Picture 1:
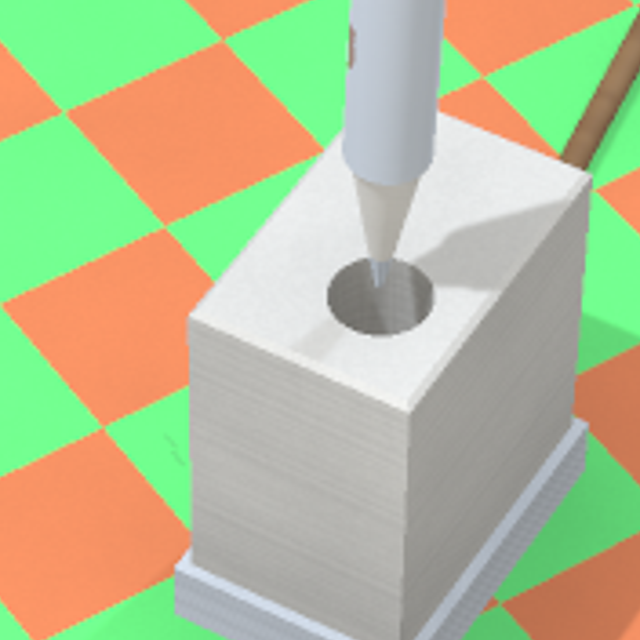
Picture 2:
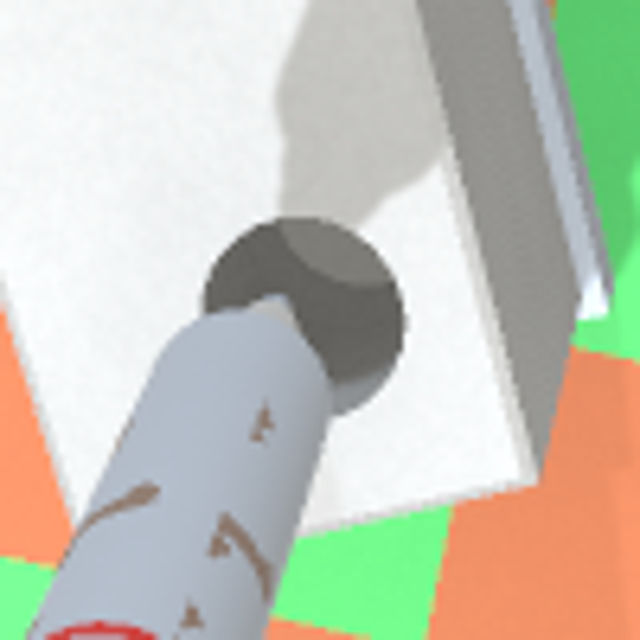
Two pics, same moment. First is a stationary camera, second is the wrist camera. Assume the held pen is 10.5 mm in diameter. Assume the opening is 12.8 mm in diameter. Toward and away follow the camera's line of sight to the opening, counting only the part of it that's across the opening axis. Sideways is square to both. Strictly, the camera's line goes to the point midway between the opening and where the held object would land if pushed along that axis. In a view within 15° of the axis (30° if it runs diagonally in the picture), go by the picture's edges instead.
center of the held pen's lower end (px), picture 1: [379, 284]
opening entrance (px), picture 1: [380, 296]
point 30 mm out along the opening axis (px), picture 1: [386, 113]
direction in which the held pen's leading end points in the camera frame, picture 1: [0.01, 0.62, 0.79]
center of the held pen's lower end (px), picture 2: [279, 301]
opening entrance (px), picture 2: [302, 320]
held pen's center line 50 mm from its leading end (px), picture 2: [180, 555]
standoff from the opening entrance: 0.2 mm
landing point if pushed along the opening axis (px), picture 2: [279, 300]
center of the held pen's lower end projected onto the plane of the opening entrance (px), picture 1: [379, 285]

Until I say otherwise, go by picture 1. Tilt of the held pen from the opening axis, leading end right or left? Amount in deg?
left, 1°

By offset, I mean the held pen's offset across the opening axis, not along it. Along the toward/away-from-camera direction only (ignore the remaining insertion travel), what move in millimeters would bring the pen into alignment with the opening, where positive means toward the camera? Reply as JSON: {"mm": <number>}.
{"mm": 1.8}

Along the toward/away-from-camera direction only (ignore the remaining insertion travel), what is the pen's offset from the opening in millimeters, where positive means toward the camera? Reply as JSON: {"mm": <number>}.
{"mm": -1.8}
